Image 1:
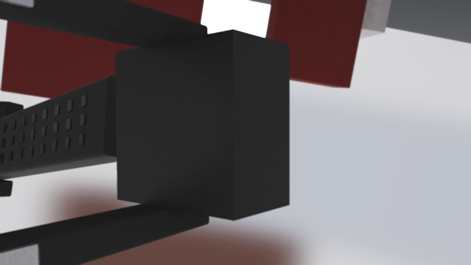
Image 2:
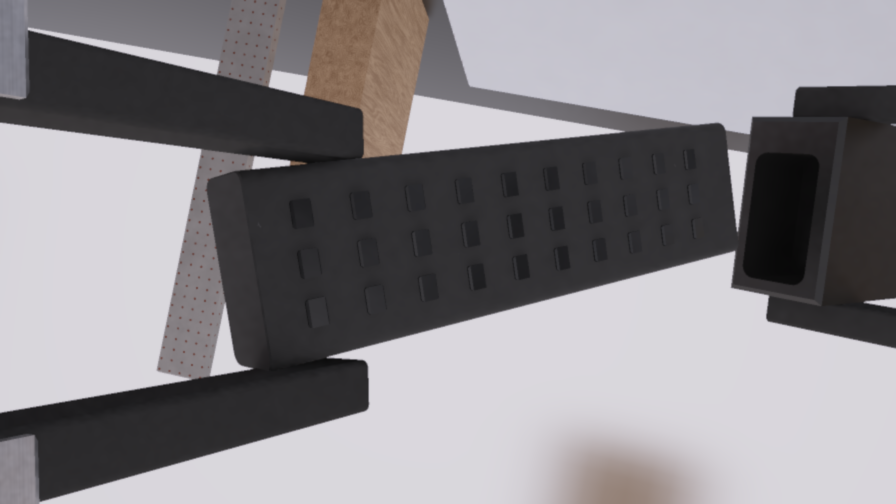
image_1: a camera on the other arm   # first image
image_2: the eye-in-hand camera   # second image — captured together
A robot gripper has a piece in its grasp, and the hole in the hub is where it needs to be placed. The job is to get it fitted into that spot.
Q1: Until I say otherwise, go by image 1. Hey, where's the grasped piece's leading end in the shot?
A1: (123, 117)
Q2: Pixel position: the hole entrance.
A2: (147, 133)
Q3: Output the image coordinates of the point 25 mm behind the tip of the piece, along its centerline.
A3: (91, 126)
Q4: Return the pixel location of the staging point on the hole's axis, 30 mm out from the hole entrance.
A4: (101, 133)
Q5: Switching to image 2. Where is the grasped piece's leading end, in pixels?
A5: (704, 189)
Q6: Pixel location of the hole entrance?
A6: (779, 218)
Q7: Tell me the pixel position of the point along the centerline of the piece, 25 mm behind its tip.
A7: (645, 200)
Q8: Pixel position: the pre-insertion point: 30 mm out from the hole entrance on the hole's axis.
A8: (717, 216)
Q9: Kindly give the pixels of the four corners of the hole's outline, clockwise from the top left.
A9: (756, 151), (821, 154), (802, 287), (741, 276)
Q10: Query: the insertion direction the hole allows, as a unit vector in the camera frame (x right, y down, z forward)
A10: [0.80, -0.02, 0.60]
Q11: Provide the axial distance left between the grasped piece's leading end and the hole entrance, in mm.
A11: 26
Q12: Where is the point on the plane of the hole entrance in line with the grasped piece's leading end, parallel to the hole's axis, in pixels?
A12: (757, 192)
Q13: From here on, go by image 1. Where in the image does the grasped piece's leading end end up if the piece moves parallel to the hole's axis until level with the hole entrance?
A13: (162, 116)
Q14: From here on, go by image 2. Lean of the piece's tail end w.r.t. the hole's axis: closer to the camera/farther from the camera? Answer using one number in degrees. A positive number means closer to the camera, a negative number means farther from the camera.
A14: 0
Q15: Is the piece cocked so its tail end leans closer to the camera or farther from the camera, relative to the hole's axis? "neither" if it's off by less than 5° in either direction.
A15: neither
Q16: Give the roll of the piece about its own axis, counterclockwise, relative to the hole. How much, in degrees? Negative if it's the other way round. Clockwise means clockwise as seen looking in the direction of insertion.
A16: +10
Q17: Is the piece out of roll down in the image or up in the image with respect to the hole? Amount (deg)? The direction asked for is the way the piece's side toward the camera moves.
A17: 10° up
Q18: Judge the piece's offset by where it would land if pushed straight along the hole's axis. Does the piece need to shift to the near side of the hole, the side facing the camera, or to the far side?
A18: near
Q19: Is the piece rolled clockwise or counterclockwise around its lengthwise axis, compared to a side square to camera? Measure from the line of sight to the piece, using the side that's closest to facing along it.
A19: Clockwise
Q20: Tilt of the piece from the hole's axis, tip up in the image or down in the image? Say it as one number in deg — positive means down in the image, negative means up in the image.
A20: -8
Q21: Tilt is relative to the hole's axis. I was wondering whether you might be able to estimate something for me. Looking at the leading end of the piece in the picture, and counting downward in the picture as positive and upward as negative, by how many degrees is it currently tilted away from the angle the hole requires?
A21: -8°
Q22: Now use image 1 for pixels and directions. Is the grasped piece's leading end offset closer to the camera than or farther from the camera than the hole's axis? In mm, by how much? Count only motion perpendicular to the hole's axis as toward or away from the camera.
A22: 8 mm farther
